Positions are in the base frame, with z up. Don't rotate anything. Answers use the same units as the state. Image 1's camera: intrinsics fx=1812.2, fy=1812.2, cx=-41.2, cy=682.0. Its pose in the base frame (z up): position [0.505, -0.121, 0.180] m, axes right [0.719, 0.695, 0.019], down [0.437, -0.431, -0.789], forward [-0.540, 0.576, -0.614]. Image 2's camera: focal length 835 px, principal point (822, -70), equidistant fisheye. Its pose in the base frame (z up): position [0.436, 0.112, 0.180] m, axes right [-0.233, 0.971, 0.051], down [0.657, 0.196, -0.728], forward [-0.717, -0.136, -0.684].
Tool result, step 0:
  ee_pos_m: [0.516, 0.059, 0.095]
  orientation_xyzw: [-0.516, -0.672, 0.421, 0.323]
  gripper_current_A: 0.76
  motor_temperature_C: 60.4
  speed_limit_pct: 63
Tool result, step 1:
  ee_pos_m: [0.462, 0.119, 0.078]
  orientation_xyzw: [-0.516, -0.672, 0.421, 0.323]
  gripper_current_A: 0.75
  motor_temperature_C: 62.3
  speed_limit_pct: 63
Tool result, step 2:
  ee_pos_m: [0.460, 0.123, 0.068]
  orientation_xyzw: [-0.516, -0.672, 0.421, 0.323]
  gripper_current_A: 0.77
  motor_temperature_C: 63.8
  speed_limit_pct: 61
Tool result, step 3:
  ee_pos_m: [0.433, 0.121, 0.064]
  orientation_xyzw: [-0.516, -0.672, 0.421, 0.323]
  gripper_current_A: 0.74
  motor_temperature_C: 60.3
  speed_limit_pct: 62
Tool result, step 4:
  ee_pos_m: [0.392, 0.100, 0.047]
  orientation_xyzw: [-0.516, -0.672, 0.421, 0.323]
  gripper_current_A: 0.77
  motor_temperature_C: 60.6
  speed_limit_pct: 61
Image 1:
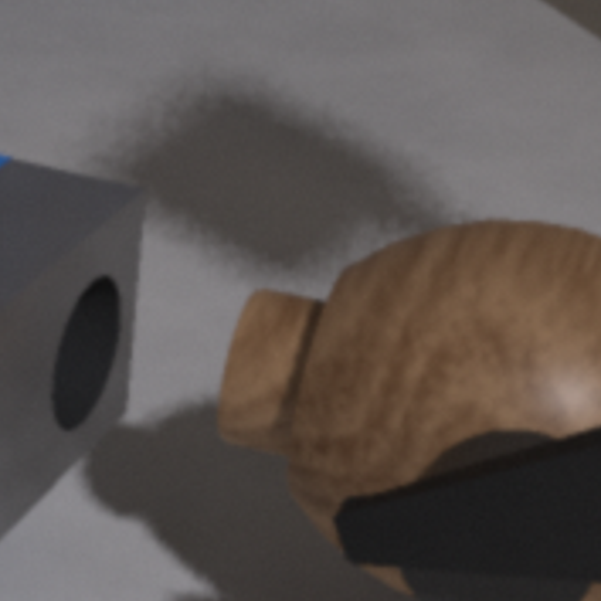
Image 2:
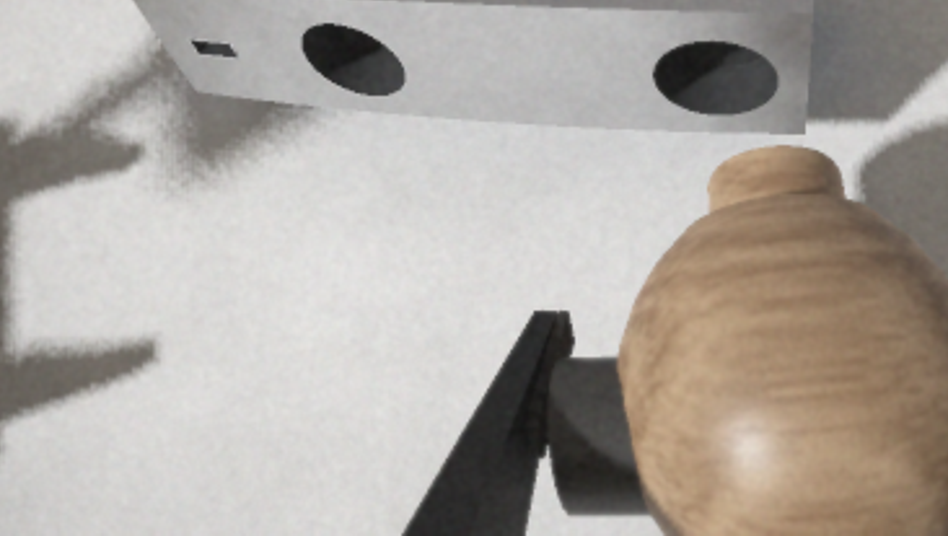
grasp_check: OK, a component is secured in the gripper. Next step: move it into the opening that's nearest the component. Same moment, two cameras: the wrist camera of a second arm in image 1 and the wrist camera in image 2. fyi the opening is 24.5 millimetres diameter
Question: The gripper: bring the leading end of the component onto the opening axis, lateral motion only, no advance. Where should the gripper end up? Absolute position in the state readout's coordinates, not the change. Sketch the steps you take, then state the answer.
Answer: Now at [0.392, 0.100, 0.047]
Move by [0.003, -0.011, 0.001]
x: 0.392 + 0.003 = 0.395
y: 0.100 - 0.011 = 0.089
z: 0.047 + 0.001 = 0.048
=> [0.395, 0.089, 0.048]

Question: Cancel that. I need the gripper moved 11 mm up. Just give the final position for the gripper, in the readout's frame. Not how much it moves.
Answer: [0.392, 0.100, 0.058]
